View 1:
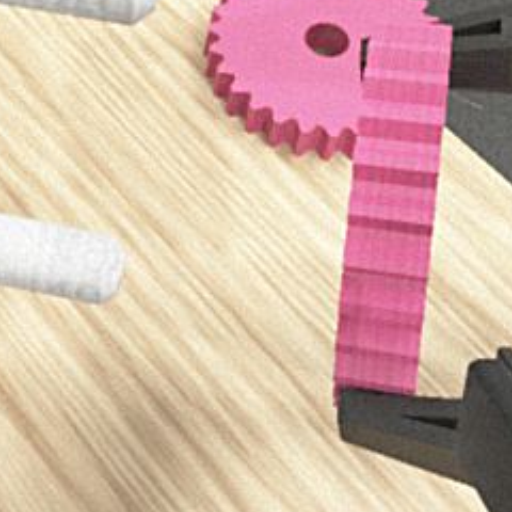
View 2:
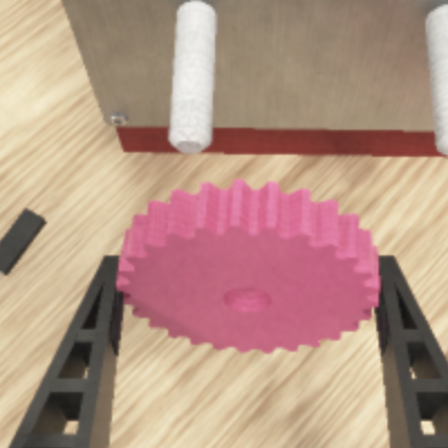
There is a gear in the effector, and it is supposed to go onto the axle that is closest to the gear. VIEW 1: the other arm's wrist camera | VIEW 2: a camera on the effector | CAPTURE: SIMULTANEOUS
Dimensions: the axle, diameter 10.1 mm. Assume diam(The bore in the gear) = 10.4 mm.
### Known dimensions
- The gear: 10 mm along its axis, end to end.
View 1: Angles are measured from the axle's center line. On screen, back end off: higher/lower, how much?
Higher, 3°

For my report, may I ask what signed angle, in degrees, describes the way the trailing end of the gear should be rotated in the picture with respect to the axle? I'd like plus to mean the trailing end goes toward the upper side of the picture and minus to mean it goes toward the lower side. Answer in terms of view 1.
-3°

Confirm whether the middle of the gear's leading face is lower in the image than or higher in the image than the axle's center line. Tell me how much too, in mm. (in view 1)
Higher, 15.0 mm

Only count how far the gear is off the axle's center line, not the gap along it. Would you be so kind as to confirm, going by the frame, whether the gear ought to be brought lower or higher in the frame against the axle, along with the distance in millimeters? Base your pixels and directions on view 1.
Lower, 15.0 mm

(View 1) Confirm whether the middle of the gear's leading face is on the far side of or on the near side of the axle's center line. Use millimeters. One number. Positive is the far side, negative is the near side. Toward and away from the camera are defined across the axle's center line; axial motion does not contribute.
3.4

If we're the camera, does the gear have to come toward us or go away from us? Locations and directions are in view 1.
toward us

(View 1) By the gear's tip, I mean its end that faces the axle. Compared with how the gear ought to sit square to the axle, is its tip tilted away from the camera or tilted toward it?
Away from the camera

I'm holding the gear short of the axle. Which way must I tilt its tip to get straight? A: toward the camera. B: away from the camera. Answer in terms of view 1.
A
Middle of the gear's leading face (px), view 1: (355, 211)
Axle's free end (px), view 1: (121, 274)
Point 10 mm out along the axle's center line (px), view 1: (192, 288)
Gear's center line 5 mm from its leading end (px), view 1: (392, 216)
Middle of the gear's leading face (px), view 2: (249, 259)
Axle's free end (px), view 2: (189, 147)
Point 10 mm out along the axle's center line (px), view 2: (187, 184)
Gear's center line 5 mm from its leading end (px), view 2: (248, 279)
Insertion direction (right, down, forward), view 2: [0.02, -0.94, 0.33]
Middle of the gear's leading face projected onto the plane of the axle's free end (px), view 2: (251, 137)
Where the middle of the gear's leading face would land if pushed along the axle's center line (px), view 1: (140, 170)
